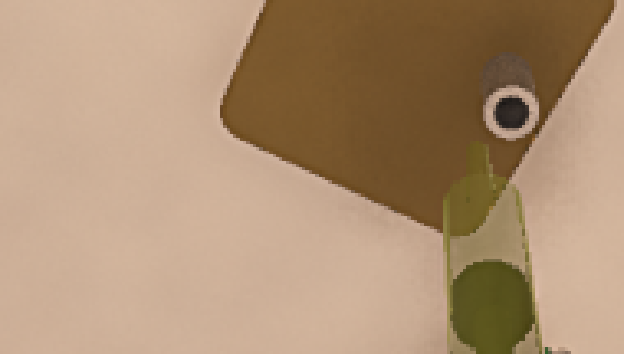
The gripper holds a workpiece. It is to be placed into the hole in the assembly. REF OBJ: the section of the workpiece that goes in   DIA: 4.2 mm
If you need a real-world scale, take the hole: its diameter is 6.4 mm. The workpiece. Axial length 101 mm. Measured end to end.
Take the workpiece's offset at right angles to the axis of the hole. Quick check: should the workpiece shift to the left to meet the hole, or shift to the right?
It should shift to the right.
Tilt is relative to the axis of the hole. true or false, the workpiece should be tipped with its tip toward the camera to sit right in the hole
false
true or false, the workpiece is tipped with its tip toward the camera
true
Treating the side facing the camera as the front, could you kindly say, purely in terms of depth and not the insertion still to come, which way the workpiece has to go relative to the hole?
Toward the back
